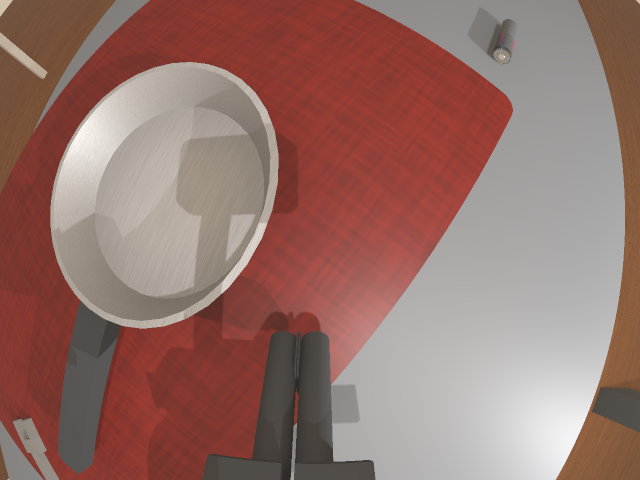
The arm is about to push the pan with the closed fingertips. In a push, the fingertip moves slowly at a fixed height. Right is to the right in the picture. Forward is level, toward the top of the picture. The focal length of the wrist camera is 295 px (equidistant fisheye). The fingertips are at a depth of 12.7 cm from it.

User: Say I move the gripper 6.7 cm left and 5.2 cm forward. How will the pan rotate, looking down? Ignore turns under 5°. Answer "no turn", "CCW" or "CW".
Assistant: no turn

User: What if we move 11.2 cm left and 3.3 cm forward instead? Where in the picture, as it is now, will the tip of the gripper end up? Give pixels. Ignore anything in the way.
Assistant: (101, 265)

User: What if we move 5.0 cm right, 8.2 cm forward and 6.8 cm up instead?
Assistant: (465, 91)
